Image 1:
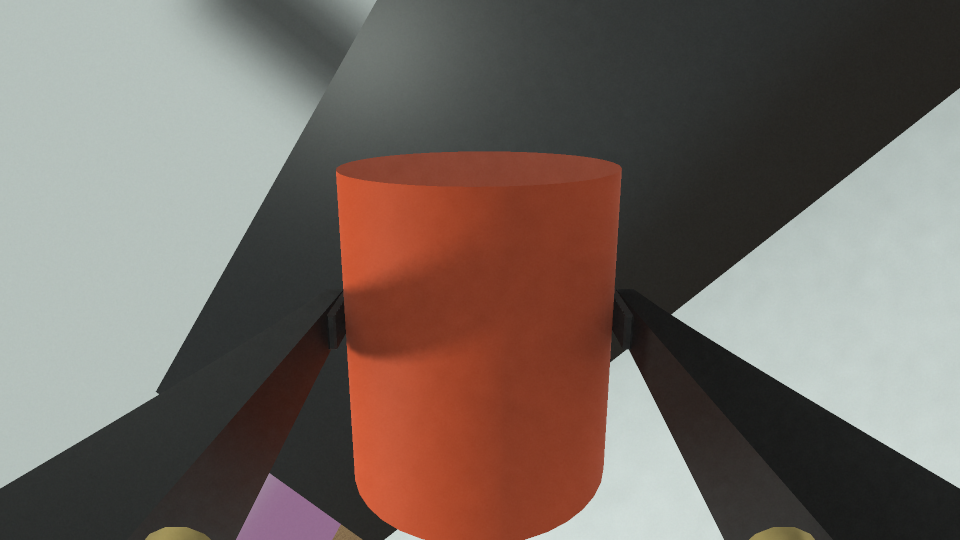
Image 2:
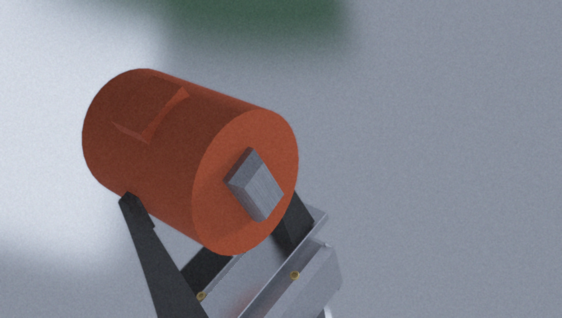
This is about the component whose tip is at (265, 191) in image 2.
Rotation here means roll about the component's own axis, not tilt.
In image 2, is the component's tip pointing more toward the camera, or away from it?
toward
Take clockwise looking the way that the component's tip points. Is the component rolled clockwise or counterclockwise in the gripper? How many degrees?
clockwise, 12°
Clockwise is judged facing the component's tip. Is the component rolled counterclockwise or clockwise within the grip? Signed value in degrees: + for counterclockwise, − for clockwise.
+12
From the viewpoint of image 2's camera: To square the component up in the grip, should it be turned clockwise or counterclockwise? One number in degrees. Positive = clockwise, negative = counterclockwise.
+12
